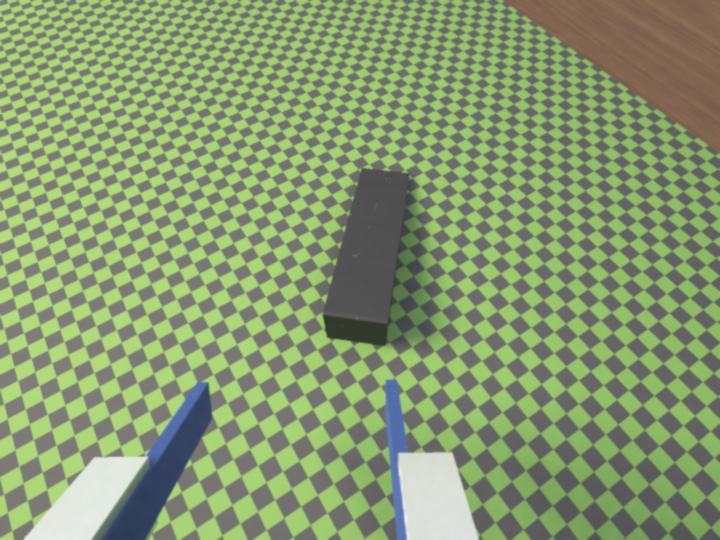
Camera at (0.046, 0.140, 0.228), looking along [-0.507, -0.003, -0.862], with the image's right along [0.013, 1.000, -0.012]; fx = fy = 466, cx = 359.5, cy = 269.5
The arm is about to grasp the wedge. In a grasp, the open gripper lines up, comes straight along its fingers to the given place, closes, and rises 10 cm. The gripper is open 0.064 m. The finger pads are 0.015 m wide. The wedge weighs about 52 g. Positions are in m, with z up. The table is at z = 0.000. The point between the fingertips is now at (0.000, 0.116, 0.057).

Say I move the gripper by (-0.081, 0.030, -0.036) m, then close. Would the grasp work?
Yes.

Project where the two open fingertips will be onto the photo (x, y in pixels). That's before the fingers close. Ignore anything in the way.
(310, 261) and (433, 259)

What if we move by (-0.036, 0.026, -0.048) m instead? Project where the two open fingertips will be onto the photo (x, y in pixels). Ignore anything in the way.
(303, 352) and (432, 350)

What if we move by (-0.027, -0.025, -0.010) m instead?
(167, 340) and (320, 338)

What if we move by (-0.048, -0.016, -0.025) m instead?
(206, 311) and (343, 309)

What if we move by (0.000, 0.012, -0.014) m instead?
(251, 408) and (413, 405)

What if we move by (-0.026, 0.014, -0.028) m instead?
(268, 356) and (411, 354)

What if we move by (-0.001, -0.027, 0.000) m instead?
(139, 398) and (312, 395)

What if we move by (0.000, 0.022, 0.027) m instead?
(256, 374) and (458, 371)
